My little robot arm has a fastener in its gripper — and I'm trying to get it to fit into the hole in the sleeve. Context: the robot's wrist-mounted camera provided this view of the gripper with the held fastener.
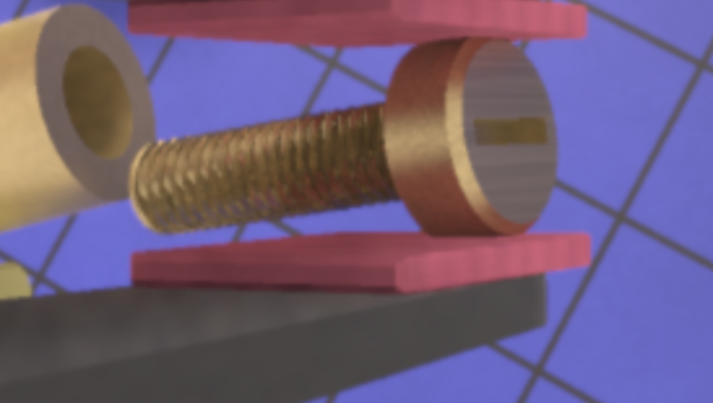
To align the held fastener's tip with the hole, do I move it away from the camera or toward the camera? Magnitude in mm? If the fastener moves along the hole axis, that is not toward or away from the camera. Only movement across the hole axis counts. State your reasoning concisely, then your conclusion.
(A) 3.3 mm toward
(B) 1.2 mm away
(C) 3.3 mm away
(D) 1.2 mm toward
Tip at (159, 189), hole at (98, 102)
Gap along the axis ≈ 3.2 mm
Pushed straight in, it lands at (115, 200)
Its miss has a component of 10.4 px toward the camera
Scale that way ≈ 8.73 px/mm
Offset = 10.4 / 8.73 = 1.2 mm
=> B

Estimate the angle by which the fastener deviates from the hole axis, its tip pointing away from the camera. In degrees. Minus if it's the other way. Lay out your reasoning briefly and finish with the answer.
Tip at (159, 189)
20 mm back along its center line: (429, 144)
If it were straight, that would be at (451, 112)
The difference has a component of 23.8 px toward the camera
At about 6.63 px/mm, that's 23.8 / 6.63 = 3.6 mm
Its tail end leans asin(3.6 / 20) = 10° that way, so its tip points away from the camera
=> 10

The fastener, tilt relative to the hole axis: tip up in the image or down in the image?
Up
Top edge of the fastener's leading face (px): (148, 143)
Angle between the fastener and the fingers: 87°
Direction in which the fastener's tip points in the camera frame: [-0.86, 0.15, 0.49]
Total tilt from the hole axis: 11°
